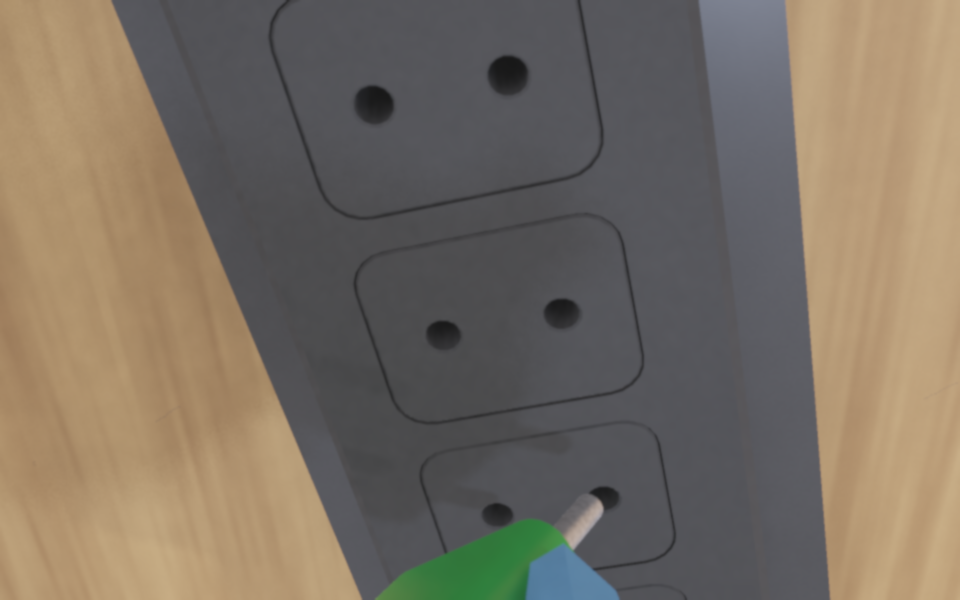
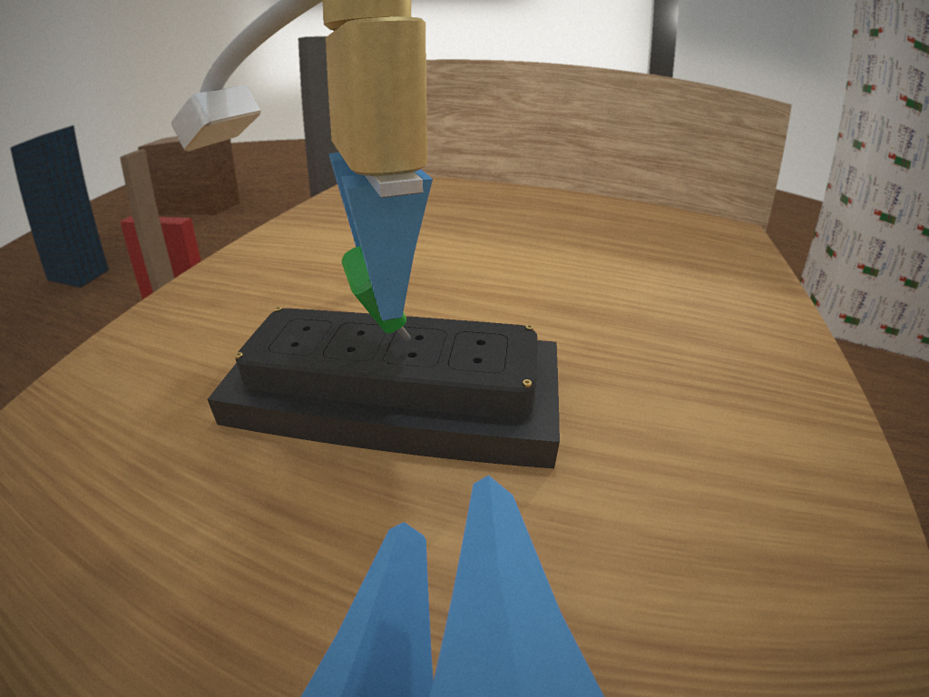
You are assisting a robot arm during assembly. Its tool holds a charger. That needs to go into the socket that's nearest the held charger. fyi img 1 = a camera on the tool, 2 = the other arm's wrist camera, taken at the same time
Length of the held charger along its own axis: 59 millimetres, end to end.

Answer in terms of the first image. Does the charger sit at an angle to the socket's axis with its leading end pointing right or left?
Right
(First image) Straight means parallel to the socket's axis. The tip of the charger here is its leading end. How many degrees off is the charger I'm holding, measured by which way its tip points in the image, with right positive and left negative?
27°
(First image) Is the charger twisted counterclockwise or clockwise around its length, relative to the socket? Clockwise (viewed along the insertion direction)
Counterclockwise
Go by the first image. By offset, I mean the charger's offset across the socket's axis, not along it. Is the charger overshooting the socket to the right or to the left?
left
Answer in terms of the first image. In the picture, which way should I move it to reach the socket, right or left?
right
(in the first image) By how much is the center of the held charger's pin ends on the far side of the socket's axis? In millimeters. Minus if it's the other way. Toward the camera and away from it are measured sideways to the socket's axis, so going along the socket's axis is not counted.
-7.7
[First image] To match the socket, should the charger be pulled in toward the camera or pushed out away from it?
Pushed out
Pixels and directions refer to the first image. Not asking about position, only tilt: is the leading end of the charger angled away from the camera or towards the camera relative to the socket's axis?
Away
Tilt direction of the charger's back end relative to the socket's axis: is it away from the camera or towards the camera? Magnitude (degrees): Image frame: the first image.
Towards, 13°
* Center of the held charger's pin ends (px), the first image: (547, 524)
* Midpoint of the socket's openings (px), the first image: (549, 508)
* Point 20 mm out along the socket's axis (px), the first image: (554, 596)
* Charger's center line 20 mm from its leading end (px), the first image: (486, 591)
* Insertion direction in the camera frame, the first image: [0.03, -0.52, 0.86]
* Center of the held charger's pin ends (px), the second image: (402, 327)
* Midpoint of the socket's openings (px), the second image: (415, 345)
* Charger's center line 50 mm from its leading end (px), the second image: (364, 276)
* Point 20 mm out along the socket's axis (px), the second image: (414, 317)
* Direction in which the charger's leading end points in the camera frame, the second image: [0.31, 0.50, 0.80]
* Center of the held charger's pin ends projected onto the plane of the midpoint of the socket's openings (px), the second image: (403, 344)
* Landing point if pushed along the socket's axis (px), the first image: (544, 474)
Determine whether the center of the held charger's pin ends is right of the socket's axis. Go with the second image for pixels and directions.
No
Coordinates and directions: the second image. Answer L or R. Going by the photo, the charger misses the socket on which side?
L
